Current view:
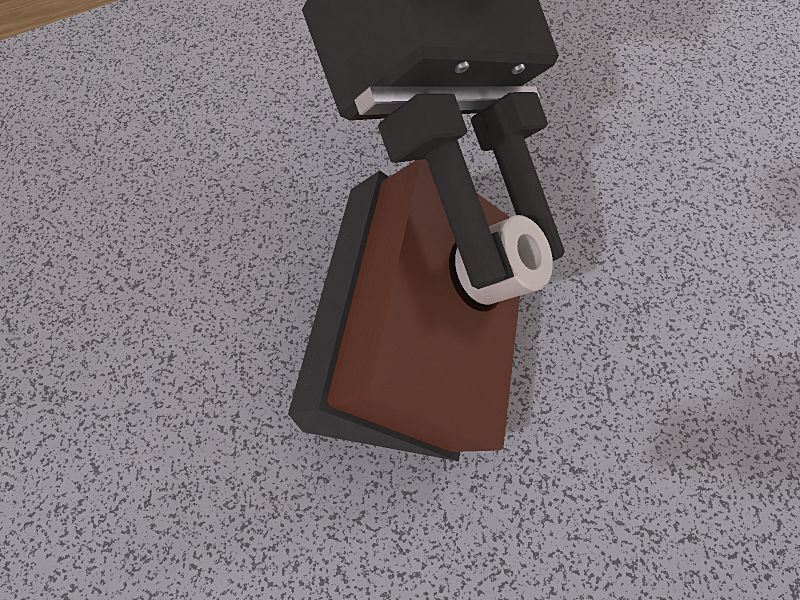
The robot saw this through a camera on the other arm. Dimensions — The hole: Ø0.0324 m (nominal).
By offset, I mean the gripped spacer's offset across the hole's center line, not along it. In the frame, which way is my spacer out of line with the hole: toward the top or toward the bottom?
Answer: top

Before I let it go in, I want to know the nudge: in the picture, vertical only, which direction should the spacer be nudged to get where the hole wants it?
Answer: Down

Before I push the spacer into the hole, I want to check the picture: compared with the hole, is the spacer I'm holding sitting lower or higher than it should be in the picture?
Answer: higher
